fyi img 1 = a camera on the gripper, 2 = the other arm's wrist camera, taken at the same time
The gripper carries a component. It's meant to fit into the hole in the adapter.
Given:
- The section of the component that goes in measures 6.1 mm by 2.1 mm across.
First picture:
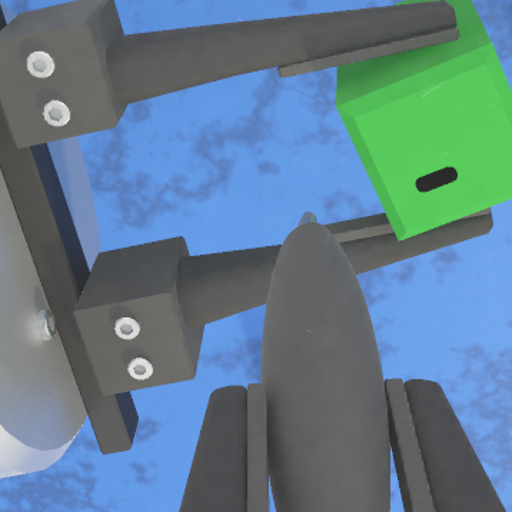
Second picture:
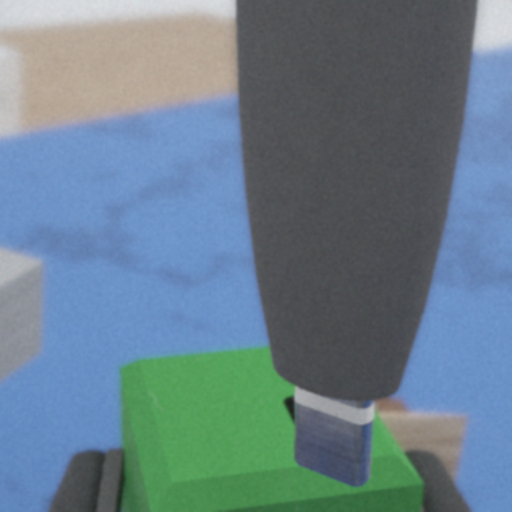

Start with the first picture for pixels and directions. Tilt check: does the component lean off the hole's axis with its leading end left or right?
left

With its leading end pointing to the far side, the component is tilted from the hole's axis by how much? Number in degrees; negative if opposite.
0.8

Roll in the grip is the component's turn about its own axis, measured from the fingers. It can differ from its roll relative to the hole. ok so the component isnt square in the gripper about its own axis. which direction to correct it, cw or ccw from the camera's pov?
ccw

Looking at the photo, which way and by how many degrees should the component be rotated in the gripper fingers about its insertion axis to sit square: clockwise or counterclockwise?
counterclockwise, 25.2°

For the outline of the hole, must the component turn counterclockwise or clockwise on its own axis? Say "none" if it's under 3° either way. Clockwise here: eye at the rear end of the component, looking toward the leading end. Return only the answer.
clockwise

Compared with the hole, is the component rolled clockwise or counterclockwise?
counterclockwise

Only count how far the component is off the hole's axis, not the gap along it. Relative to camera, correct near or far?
Near

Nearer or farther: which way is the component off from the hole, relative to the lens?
Farther
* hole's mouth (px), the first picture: (436, 179)
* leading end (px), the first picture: (303, 228)
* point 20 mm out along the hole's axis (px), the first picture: (449, 239)
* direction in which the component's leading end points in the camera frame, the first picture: [-0.02, -0.34, 0.94]
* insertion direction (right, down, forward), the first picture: [0.07, -0.35, 0.93]
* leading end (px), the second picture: (331, 469)
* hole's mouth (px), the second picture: (302, 414)
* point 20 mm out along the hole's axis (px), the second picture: (311, 228)
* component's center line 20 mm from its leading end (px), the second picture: (342, 214)
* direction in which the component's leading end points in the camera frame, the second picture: [-0.01, 0.97, 0.23]
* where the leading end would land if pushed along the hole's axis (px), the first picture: (305, 202)
